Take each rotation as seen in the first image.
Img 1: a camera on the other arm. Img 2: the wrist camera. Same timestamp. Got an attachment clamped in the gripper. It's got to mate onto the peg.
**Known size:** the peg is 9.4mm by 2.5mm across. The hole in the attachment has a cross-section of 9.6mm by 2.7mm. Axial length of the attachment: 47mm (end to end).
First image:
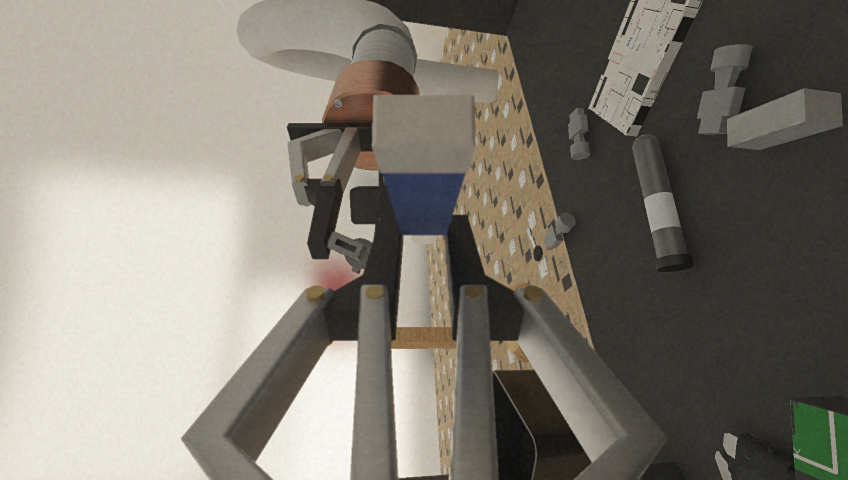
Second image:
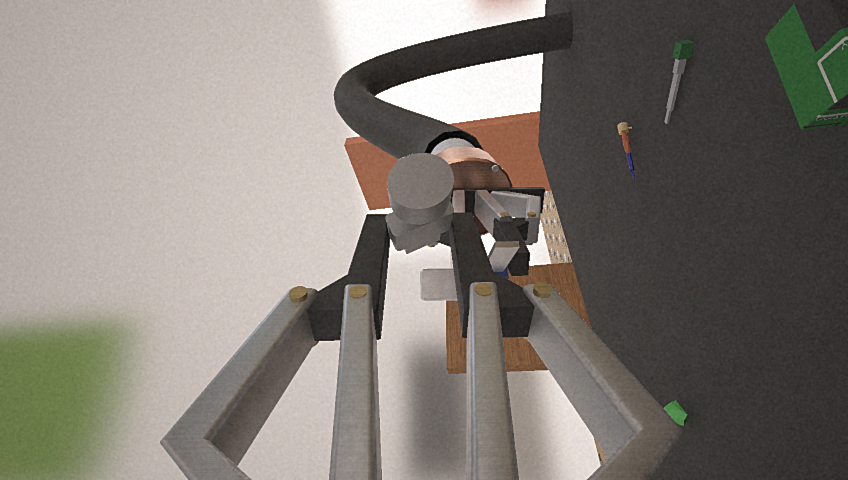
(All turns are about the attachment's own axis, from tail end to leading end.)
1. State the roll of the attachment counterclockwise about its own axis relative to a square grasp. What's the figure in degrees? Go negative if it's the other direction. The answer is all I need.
-24
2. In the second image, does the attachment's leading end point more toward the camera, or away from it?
away
